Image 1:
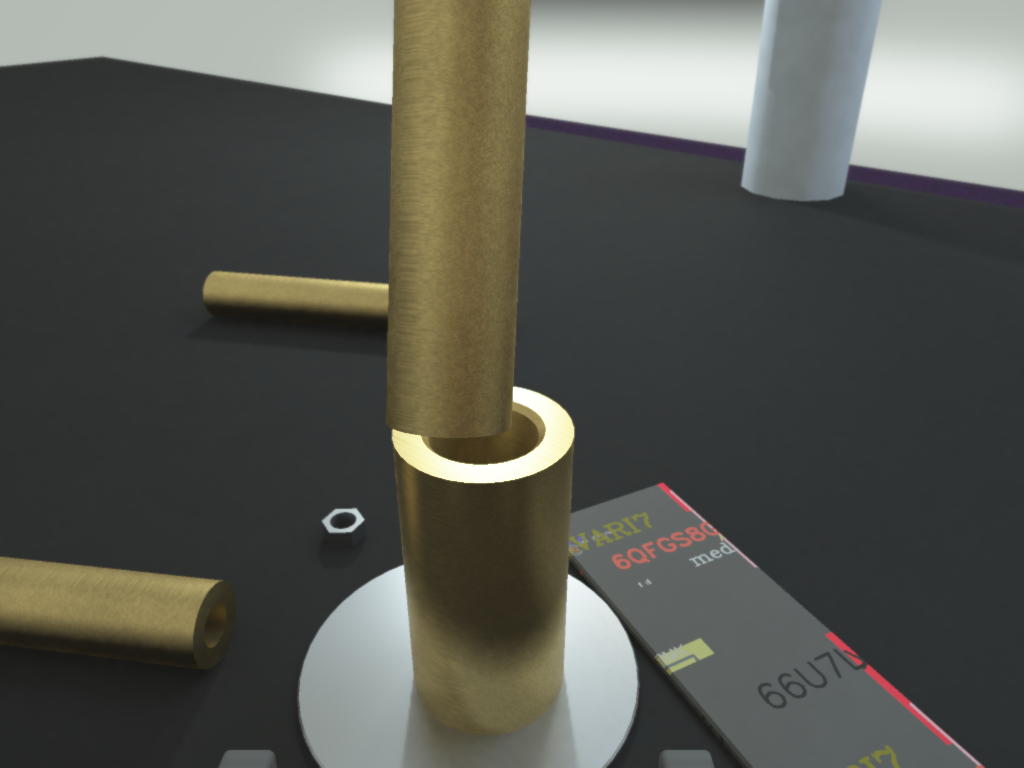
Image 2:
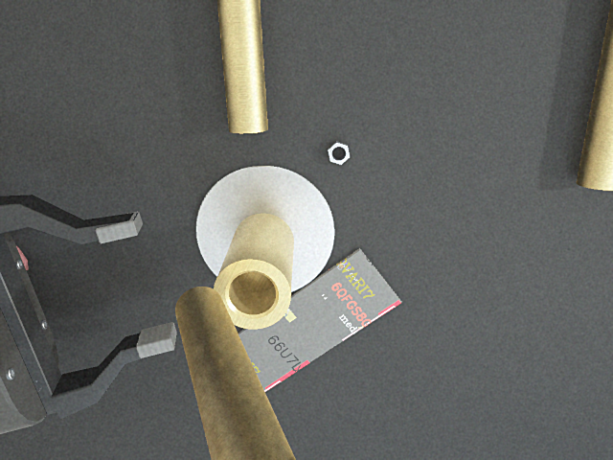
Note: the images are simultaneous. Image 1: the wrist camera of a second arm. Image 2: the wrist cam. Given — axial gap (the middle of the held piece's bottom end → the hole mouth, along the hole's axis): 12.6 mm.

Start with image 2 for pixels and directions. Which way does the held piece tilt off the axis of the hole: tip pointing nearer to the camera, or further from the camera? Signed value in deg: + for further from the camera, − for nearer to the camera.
8
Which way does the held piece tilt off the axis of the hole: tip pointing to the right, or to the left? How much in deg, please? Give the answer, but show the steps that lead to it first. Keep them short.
Tip at (199, 308)
50 mm back along its center line: (225, 382)
If it were straight, that would be at (165, 391)
The difference has a component of 54.9 px to the right
At about 3.45 px/mm, that's 54.9 / 3.45 = 15.9 mm
Its back end leans asin(15.9 / 50) = 19° that way, so its tip points to the left
So: Left, 19°
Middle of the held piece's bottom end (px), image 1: (449, 423)
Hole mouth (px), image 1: (483, 428)
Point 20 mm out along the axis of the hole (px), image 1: (480, 324)
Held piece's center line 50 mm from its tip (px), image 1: (460, 65)
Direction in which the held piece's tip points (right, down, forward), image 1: [-0.04, 0.99, 0.16]
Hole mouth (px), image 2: (252, 295)
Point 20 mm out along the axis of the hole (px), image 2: (246, 319)
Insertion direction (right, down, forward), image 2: [0.00, -0.33, 0.94]
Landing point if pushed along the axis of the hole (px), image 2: (205, 293)
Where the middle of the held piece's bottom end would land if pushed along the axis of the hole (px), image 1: (452, 492)
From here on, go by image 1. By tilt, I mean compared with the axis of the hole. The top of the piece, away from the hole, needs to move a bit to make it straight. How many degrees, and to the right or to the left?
4° to the left
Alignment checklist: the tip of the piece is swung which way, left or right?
left
